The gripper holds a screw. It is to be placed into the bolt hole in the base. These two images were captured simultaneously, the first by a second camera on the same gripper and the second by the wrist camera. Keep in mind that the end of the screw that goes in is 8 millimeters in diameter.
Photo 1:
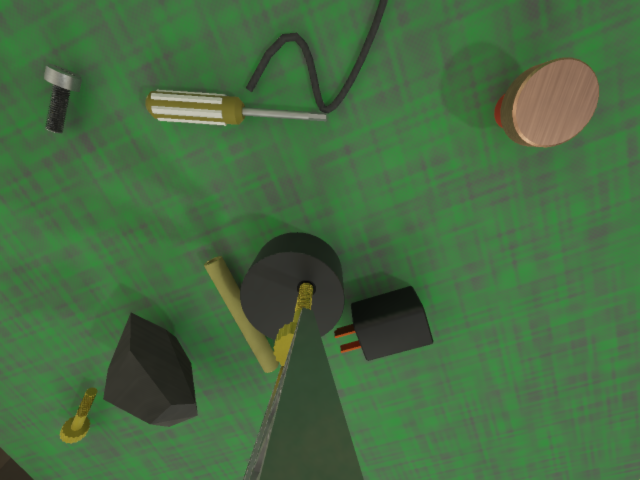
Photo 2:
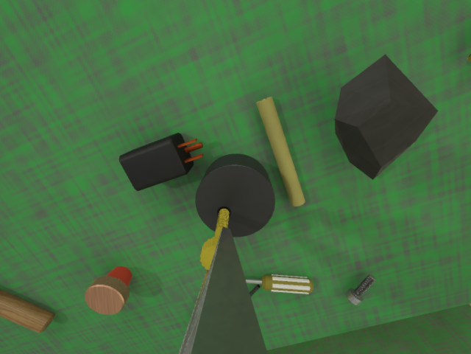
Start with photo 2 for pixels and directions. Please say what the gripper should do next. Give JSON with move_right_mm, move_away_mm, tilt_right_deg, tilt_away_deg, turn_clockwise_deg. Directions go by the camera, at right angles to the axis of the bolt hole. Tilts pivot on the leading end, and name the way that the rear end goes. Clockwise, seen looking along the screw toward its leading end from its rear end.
{"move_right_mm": -0.1, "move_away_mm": 0.0, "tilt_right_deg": 0, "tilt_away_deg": 0, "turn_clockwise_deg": 0}
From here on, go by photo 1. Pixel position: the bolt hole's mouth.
(306, 288)
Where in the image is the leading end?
(306, 288)
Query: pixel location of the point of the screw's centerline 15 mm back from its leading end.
(304, 302)
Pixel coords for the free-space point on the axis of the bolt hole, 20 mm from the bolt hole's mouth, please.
(303, 307)
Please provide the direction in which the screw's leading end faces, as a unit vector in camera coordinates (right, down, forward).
[0.03, -0.34, 0.94]
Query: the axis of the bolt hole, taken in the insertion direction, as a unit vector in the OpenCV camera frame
[0.03, -0.34, 0.94]
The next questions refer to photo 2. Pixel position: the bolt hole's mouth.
(224, 212)
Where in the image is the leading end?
(224, 212)
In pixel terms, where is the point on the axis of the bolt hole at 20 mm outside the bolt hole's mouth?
(221, 226)
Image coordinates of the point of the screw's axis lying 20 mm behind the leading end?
(222, 226)
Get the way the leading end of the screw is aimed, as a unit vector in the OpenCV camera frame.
[0.03, -0.34, 0.94]
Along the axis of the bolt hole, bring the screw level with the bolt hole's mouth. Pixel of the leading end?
(224, 212)
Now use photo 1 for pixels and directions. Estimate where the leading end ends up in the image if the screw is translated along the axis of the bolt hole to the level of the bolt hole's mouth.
(306, 288)
